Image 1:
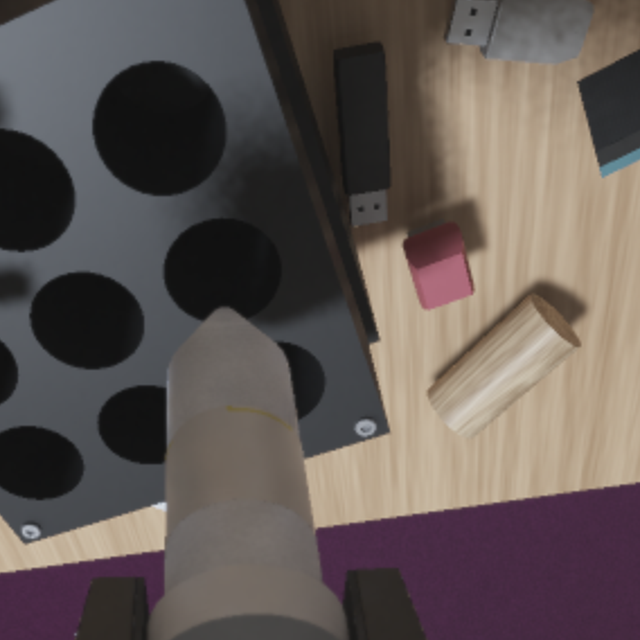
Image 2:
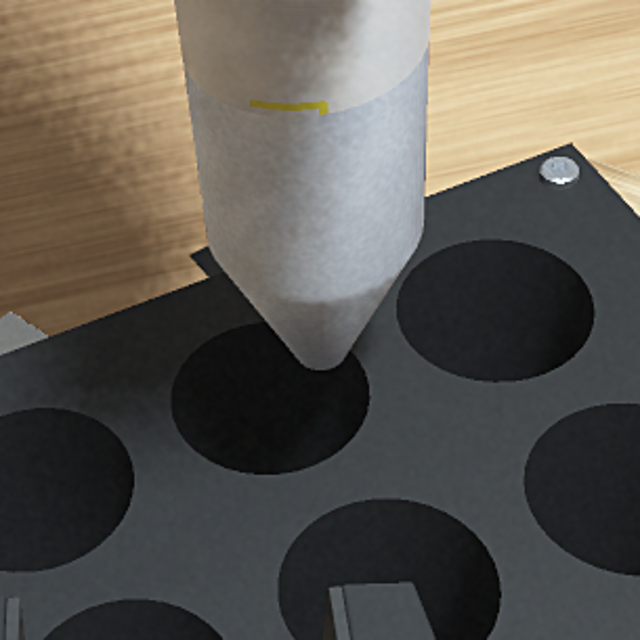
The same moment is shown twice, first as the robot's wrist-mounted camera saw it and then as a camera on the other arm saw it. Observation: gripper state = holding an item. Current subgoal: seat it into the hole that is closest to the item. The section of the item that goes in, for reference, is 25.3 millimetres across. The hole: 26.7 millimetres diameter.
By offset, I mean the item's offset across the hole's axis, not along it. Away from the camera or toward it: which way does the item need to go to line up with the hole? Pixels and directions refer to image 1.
toward
